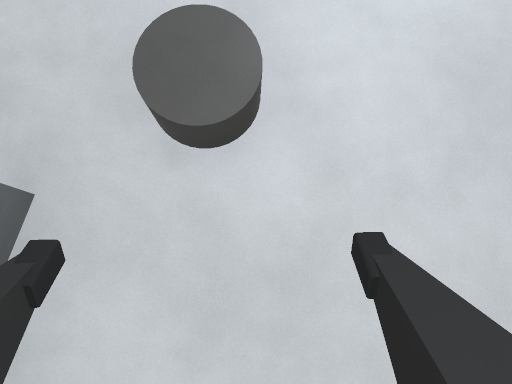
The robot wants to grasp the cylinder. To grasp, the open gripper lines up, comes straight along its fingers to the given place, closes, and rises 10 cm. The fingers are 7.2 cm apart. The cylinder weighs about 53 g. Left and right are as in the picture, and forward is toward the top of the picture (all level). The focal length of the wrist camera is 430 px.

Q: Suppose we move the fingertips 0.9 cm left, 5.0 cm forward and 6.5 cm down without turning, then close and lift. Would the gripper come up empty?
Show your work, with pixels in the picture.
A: Open fingertips: (116, 135) and (288, 132)
Their height above the table: 1.0 cm
Way in: clear.
The fingers overlap it by 0.9 cm from their tips.
They only catch its edge, so the first finger pushes it aside.
Answer: Yes
